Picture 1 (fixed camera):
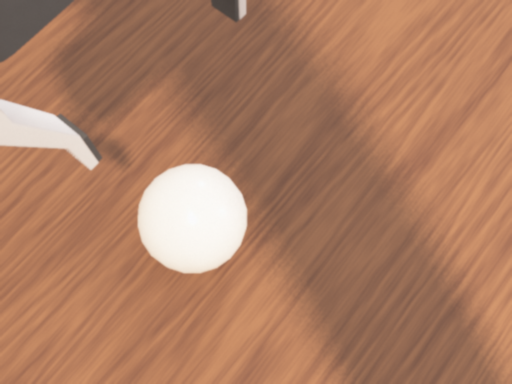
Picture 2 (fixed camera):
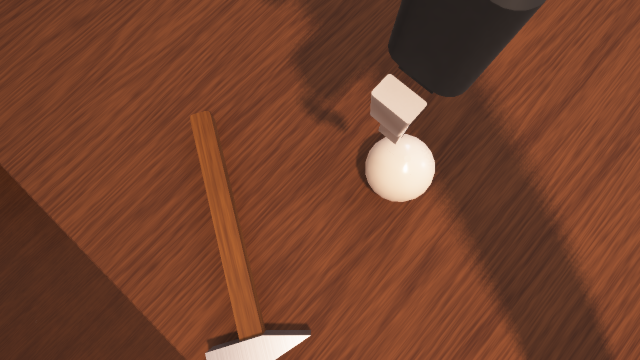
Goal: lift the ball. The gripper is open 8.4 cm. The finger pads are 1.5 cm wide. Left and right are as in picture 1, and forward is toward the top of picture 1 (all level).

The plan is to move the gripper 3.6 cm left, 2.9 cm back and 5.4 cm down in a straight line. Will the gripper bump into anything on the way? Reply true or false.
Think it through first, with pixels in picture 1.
Path of the gripper's tip: [160, 78] to [104, 187]
Height above the table: 14.3 cm to 8.9 cm
Nothing is in the way.
Answer: false
